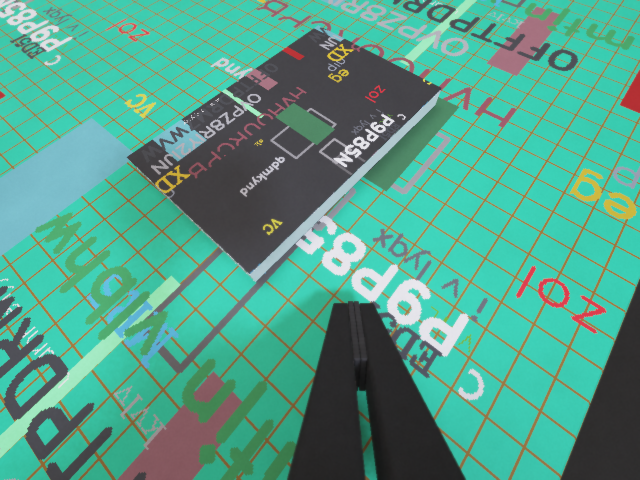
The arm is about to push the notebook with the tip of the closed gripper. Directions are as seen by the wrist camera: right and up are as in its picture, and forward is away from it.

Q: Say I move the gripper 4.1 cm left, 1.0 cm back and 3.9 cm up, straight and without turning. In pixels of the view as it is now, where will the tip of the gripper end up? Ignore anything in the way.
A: [248, 219]

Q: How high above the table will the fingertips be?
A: 3.5 cm

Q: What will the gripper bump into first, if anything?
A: Nothing
